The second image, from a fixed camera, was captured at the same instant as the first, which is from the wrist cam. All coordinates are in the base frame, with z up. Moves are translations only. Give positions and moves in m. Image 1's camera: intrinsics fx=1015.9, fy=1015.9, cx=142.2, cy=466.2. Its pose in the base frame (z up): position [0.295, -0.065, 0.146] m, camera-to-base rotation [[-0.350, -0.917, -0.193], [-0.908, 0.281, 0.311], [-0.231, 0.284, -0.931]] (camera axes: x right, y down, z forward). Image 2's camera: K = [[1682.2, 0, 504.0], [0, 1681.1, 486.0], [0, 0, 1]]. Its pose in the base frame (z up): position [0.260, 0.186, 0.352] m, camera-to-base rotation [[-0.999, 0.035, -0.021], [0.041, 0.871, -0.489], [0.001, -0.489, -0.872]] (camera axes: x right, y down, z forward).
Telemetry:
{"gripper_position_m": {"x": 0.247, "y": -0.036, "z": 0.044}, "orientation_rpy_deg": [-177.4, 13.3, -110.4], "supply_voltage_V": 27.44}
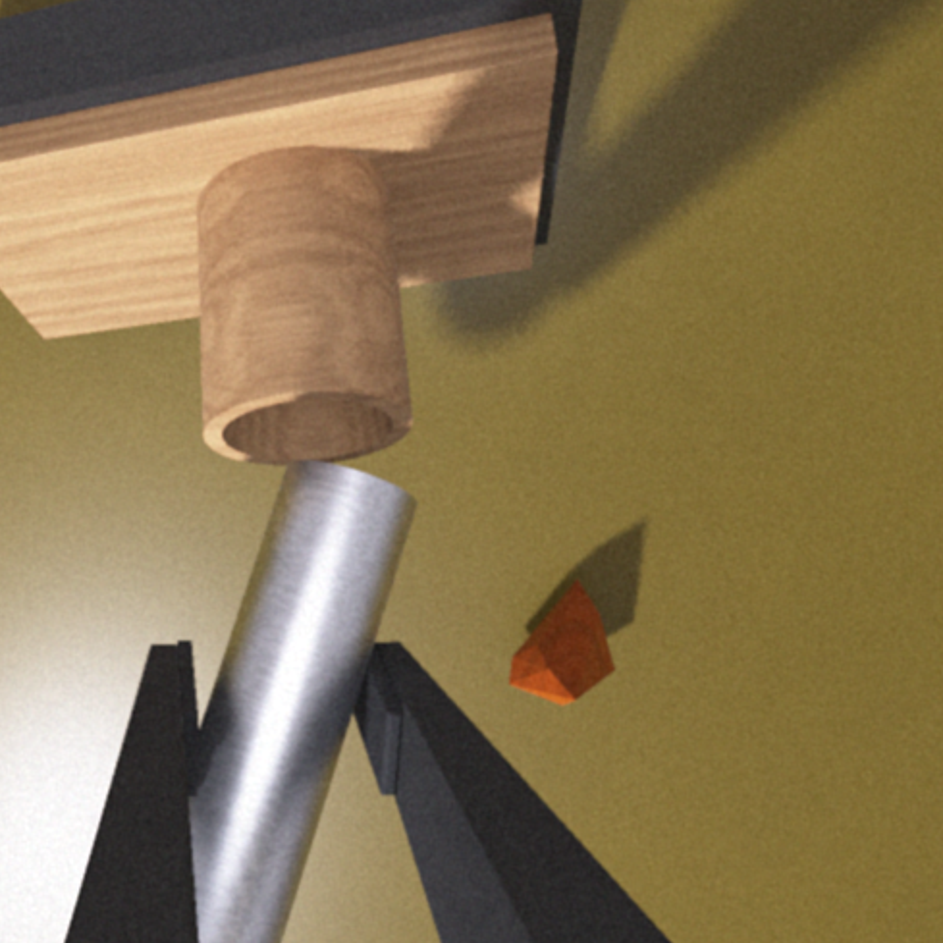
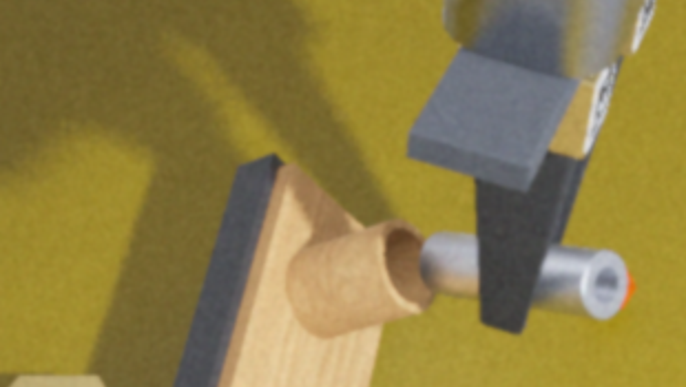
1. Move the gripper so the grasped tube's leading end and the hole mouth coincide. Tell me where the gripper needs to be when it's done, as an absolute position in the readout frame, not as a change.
{"x": 0.255, "y": -0.034, "z": 0.047}
